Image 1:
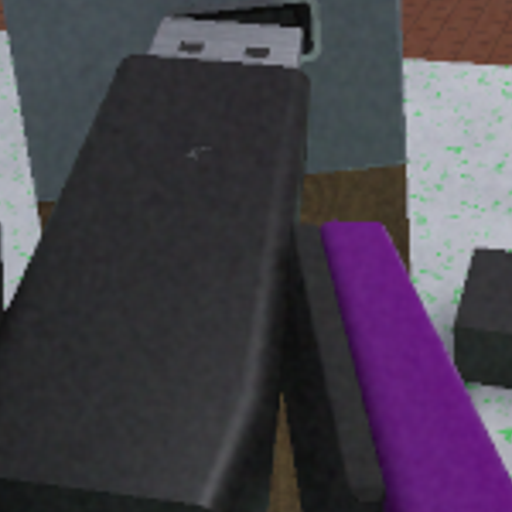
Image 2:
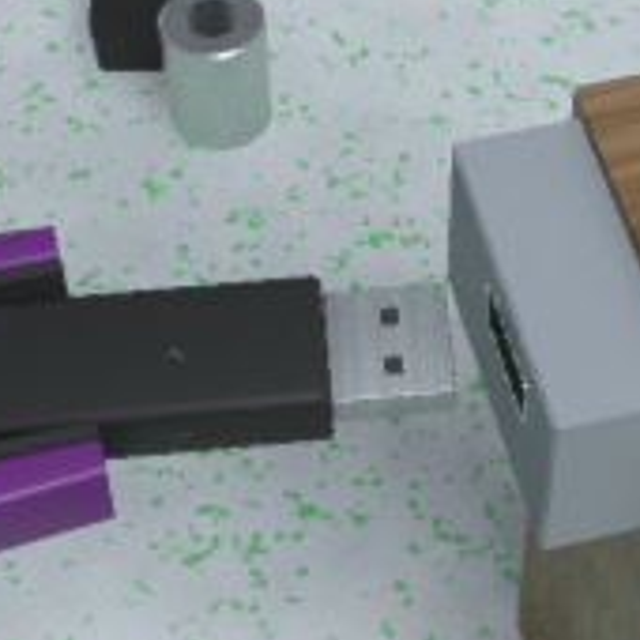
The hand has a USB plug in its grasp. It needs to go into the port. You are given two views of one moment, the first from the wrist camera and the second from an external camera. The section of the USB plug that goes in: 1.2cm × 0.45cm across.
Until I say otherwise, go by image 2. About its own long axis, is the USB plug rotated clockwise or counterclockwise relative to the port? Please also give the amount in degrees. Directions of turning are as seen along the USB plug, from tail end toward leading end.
clockwise, 7 degrees
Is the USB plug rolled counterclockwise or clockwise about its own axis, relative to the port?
clockwise
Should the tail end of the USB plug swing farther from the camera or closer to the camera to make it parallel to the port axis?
closer
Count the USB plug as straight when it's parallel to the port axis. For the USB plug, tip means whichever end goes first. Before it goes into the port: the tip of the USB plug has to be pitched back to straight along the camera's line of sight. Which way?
Away from the lens
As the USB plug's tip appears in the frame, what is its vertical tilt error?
Tip tilted down
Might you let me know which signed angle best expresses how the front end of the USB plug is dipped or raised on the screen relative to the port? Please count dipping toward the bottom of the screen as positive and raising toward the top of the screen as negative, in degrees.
+7°
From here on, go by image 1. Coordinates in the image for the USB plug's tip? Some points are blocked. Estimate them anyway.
[230, 45]
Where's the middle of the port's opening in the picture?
[242, 34]
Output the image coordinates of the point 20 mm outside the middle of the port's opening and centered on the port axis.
[261, 132]
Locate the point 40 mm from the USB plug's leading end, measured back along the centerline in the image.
[147, 353]
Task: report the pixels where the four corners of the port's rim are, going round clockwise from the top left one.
[169, 16], [310, 1], [314, 53], [175, 68]
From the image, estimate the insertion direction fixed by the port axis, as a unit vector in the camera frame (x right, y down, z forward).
[-0.01, -0.36, 0.93]
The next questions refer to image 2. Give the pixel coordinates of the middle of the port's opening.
[506, 352]
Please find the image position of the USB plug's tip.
[451, 346]
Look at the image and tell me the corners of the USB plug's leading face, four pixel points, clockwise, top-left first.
[445, 281], [456, 391], [457, 411], [445, 303]
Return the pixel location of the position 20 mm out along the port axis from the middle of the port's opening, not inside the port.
[305, 395]
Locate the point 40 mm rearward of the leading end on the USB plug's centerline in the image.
[35, 382]
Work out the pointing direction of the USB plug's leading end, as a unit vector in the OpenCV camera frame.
[0.99, -0.09, 0.06]
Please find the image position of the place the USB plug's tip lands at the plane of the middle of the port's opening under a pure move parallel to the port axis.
[503, 335]
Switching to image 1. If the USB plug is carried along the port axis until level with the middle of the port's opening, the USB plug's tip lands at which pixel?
[227, 24]
